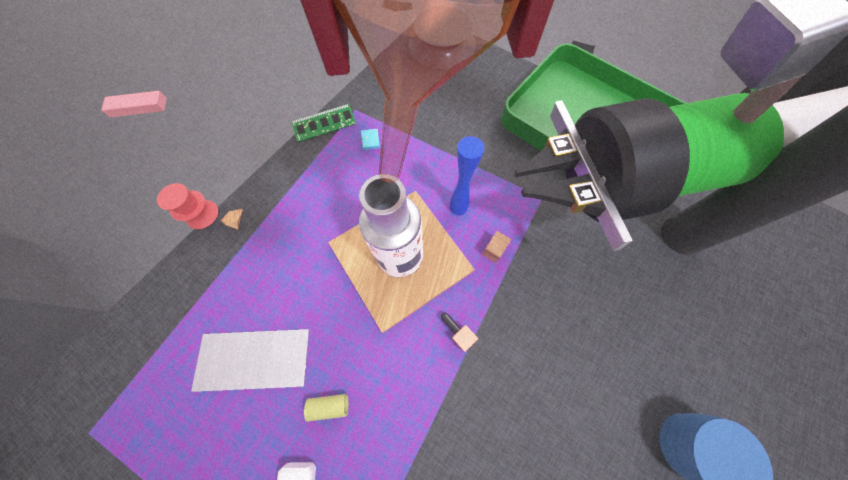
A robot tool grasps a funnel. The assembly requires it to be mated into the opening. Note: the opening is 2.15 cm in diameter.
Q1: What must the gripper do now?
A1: Tilt the funnel's back end 16 deg to the left and 9 deg toward the viewer, pivoting on its tip. Move the funnel 6.5 mm to the left. Then push it straight in.
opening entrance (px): [382, 193]
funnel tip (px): [389, 174]
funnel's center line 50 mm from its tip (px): [404, 90]
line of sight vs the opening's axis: 30 deg
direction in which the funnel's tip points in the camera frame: [-0.23, 0.55, 0.81]
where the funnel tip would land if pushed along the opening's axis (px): [392, 189]
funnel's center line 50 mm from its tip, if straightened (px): [374, 106]
